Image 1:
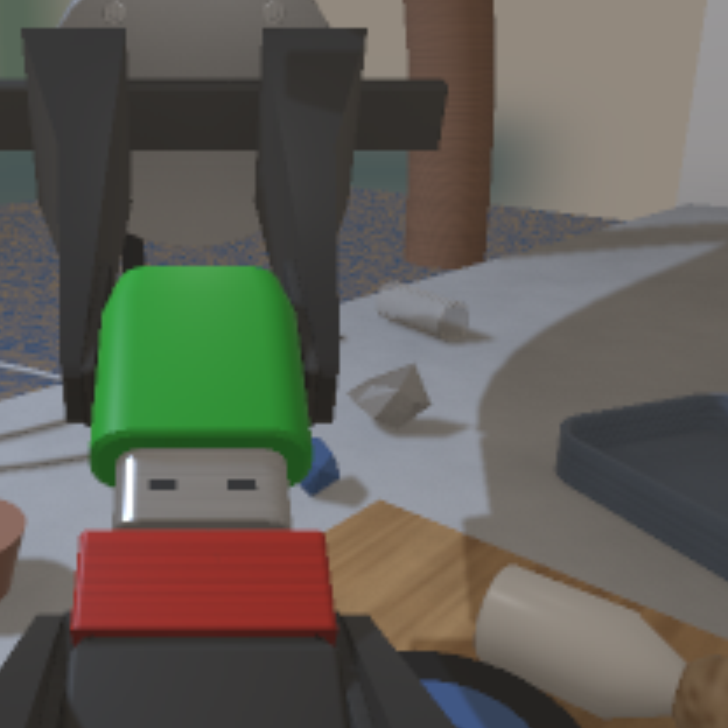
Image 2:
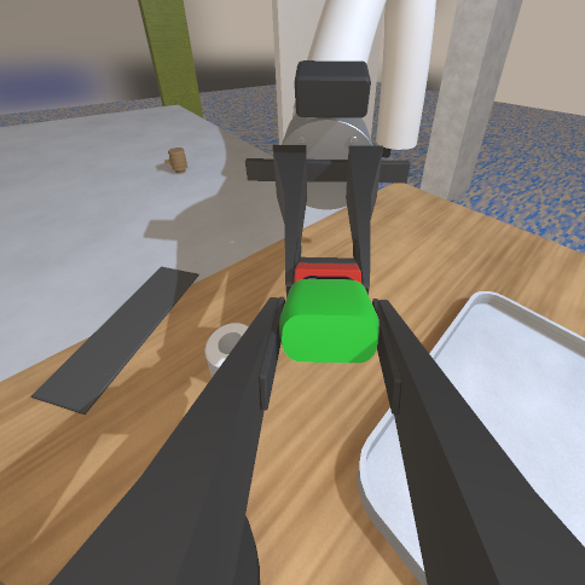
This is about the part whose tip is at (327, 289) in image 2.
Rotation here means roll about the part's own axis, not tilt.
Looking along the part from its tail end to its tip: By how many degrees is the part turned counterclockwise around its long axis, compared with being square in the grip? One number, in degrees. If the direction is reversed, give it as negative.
0

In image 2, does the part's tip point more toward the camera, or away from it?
away

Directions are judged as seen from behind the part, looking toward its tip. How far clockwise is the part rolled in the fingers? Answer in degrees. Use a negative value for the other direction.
0
